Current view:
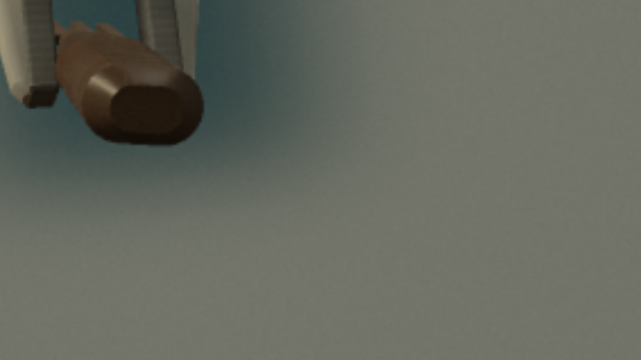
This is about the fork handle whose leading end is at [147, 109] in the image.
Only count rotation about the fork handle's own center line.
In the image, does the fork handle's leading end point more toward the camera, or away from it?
Toward

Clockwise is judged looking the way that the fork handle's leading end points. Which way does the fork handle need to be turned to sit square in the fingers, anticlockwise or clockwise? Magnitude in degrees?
6.4° clockwise

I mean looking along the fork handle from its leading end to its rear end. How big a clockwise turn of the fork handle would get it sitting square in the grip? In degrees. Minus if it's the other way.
-6.4

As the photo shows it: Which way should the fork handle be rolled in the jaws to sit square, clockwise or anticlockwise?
Anticlockwise
